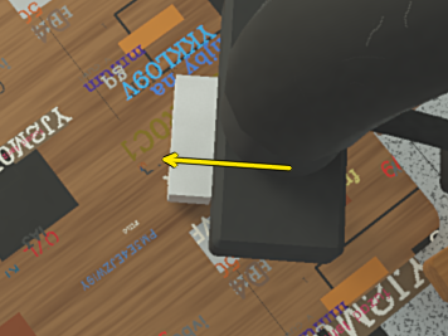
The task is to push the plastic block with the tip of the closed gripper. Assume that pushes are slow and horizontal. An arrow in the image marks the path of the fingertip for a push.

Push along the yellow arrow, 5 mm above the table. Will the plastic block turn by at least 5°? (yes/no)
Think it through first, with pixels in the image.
The push goes from (289, 168) to (165, 159).
In the image, it goes mostly left.
The center of mass is at (192, 139).
The push's line passes below the center of mass.
Pushing left, below the center of mass, turns it clockwise.
Answer: yes
